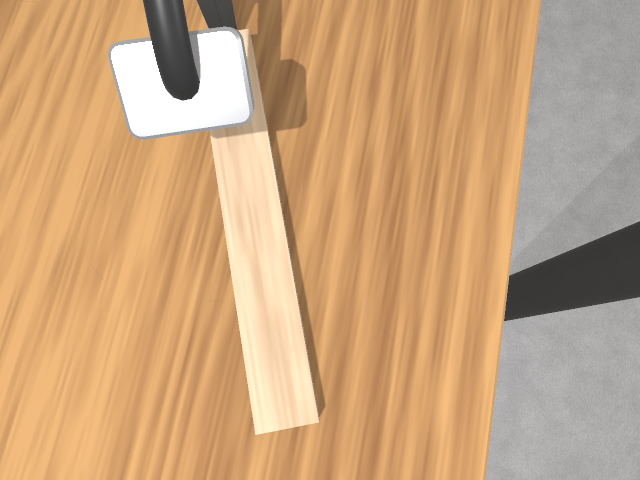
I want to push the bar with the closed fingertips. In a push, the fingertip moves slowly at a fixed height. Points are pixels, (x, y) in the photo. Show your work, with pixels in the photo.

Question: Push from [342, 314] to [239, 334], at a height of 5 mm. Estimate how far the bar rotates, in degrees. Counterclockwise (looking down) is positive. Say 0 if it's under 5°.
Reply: Center of mass: [254, 217]
Looking along the push, its line passes 65 mm left of the center of mass.
Pushing on the left turns it clockwise.
Answer: -20
